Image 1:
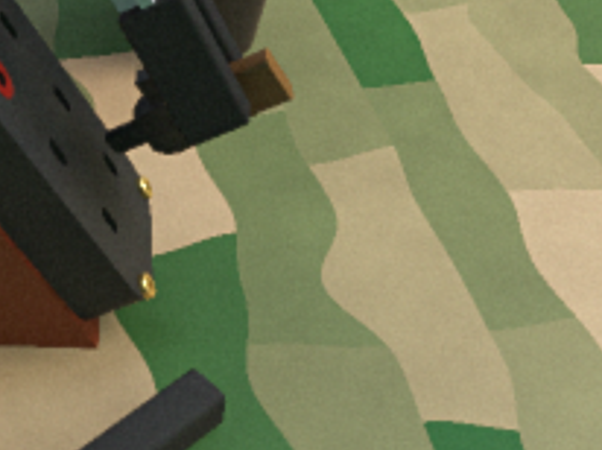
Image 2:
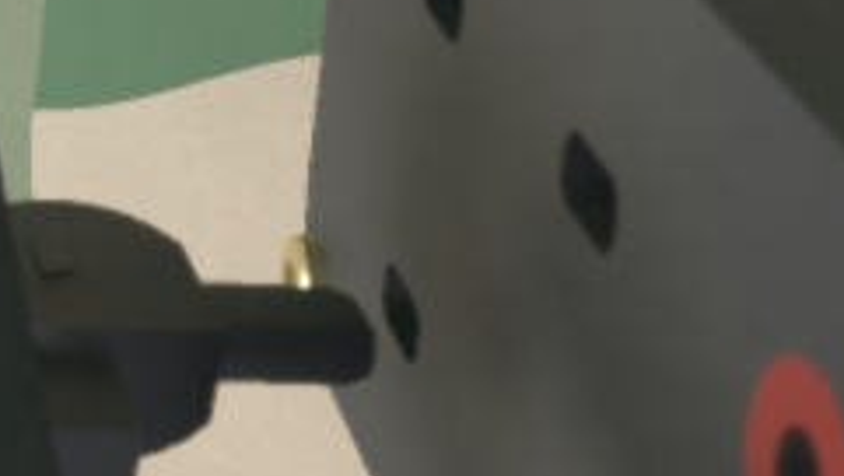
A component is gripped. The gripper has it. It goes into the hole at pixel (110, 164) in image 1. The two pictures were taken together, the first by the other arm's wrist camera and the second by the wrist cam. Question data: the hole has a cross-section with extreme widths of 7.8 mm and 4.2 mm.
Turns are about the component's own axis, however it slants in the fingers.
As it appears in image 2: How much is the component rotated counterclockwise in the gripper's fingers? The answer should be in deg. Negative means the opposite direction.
12
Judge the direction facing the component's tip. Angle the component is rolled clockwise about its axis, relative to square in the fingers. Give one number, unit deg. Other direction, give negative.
12
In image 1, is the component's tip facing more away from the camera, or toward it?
away
